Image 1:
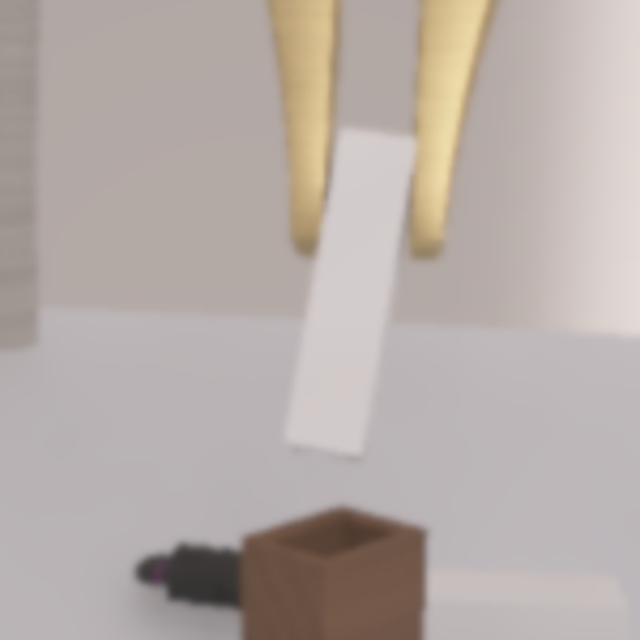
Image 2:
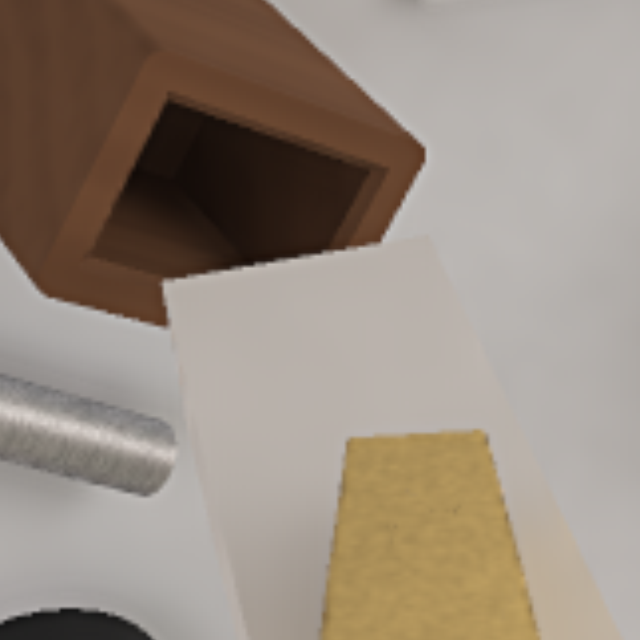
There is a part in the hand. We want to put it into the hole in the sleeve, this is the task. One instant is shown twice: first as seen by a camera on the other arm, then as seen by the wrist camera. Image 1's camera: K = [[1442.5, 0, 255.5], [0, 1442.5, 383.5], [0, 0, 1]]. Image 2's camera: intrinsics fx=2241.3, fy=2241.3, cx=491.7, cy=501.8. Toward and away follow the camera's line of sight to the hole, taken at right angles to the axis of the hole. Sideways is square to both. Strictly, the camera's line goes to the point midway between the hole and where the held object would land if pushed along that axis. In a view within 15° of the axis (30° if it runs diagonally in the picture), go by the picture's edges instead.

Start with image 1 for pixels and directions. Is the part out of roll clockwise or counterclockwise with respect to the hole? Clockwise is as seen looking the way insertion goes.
Counterclockwise
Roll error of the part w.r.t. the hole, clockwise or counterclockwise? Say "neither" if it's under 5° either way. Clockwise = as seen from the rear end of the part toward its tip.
Counterclockwise
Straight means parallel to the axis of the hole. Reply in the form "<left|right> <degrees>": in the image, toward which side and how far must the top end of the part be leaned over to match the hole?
left 9
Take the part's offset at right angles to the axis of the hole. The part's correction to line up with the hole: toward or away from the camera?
Toward
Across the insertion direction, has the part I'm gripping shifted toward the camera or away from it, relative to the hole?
It has shifted away from the camera.
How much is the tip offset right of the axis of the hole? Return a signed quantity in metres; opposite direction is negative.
-0.0020
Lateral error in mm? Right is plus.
-2.0 mm
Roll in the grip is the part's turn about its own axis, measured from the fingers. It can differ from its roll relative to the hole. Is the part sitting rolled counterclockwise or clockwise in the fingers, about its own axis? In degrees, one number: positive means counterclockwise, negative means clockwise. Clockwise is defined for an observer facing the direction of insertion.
1
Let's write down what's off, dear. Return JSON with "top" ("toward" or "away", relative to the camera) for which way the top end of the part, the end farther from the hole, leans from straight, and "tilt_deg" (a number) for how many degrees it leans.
{"top": "away", "tilt_deg": 16}
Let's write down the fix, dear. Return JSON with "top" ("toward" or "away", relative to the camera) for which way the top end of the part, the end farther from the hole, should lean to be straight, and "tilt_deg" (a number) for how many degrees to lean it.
{"top": "toward", "tilt_deg": 16}
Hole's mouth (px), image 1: x=334, y=533
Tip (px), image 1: x=326, y=454
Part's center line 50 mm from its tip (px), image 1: x=369, y=209
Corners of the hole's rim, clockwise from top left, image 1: x=266, y=538, x=343, y=513, x=401, y=529, x=325, y=556
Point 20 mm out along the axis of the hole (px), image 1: x=336, y=436
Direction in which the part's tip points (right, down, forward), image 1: [-0.18, 0.98, -0.06]
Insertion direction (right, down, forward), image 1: [0.00, 0.98, 0.21]
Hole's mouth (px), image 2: x=238, y=217
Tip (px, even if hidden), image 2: x=305, y=332
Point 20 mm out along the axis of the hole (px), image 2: x=342, y=331
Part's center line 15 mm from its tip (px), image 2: x=335, y=419
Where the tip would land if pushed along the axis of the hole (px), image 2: x=225, y=242
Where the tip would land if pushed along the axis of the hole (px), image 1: x=325, y=531
